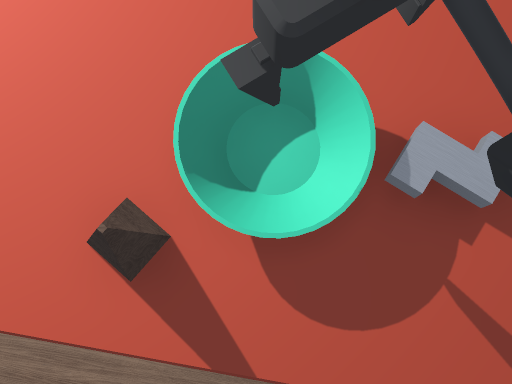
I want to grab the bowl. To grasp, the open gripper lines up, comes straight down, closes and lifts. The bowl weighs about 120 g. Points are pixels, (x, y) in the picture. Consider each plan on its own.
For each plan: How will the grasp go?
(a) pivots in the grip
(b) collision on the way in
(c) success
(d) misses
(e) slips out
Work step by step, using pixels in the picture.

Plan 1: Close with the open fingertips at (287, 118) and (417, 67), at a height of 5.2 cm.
Way in: clear.
Between the pads: nothing. They close 0.7 cm short of it.
Answer: d

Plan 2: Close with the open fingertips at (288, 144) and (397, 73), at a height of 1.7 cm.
Way in: clear.
The fingers overlap it by 2.8 cm from their tips.
Width at the pads: 2.4 cm
Once gripped, the pads press on it about 20° from head-on.
Weight: about 120 g
Center of mass: (273, 144), 5.8 cm horizontally from the middle of where it's gripped
That's more twist than the pads can resist.
Answer: a
